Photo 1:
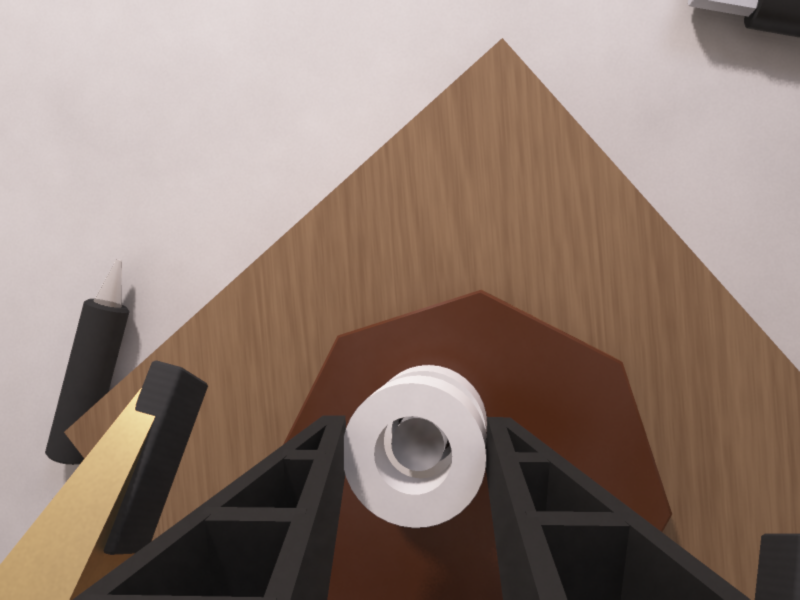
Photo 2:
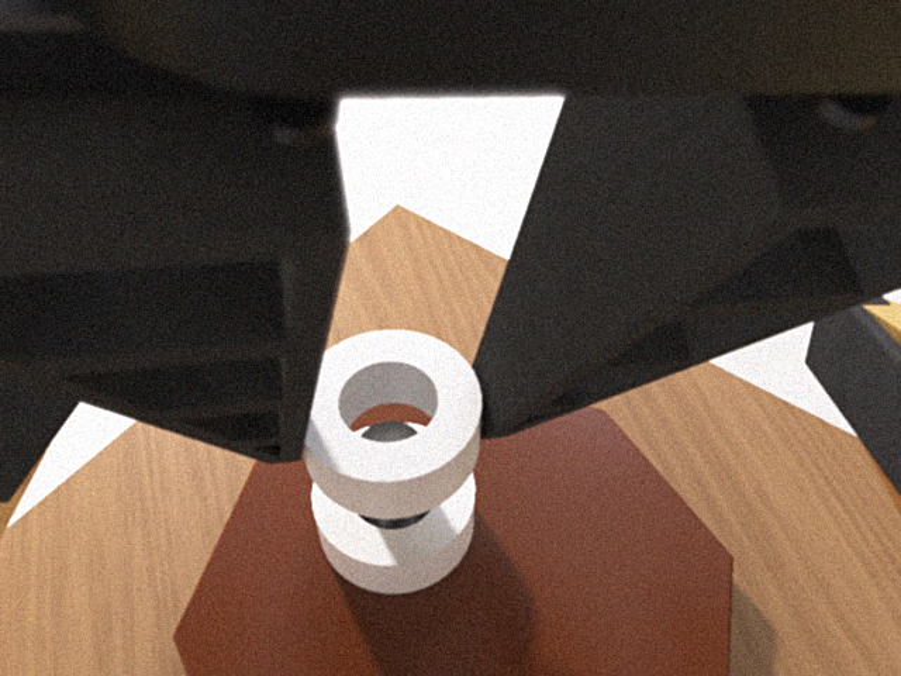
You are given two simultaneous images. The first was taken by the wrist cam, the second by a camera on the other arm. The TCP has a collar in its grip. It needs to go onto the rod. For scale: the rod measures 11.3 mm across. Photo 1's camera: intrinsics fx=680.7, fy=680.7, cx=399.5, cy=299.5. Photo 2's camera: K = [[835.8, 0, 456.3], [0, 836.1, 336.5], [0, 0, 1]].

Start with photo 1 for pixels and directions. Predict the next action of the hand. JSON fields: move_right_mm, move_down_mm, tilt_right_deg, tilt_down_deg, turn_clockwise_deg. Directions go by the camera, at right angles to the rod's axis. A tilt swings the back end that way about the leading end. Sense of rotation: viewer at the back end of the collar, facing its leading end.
{"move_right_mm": -0.6, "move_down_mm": 0.8, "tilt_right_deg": 0, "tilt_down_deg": 0, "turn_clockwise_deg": 0}
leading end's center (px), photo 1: (419, 442)
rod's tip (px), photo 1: (417, 444)
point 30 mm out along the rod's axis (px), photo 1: (395, 485)
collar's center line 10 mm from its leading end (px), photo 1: (413, 453)
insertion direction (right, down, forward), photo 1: [0.15, -0.02, 0.99]
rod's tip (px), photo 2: (389, 449)
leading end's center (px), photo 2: (392, 441)
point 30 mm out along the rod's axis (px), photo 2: (377, 326)
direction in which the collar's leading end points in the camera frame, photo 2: [-0.01, 0.65, 0.76]
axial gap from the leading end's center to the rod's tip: 1 mm
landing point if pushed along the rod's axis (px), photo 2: (392, 444)
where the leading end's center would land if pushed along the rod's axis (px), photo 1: (420, 441)
